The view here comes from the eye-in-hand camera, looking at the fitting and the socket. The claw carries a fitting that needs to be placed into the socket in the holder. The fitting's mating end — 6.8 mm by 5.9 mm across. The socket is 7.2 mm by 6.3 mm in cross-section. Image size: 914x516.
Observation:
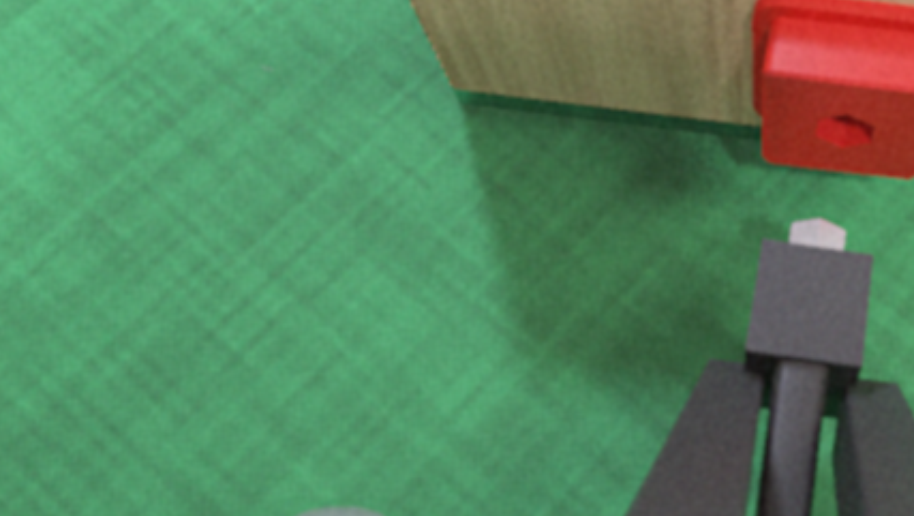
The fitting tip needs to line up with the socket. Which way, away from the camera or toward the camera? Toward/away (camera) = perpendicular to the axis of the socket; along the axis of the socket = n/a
Toward
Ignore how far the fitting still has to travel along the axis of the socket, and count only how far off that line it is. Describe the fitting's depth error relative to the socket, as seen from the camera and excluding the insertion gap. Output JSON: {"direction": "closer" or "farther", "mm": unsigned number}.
{"direction": "farther", "mm": 3}
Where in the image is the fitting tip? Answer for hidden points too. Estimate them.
(817, 233)
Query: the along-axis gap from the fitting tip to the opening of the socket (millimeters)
12 mm
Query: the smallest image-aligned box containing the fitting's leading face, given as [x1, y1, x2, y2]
[790, 218, 845, 248]
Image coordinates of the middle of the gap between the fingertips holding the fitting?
(798, 413)
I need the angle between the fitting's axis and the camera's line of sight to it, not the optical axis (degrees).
58°
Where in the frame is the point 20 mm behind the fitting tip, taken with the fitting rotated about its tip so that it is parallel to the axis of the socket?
(795, 408)
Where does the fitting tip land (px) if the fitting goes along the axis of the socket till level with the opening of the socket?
(828, 142)
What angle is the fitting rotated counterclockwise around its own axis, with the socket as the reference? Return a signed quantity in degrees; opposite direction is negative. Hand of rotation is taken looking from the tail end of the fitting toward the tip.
-2
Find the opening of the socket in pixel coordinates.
(845, 131)
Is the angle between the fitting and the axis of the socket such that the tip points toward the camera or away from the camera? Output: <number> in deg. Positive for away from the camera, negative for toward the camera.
+7
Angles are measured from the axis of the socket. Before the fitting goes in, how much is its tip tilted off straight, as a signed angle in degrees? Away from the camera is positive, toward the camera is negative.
+7°
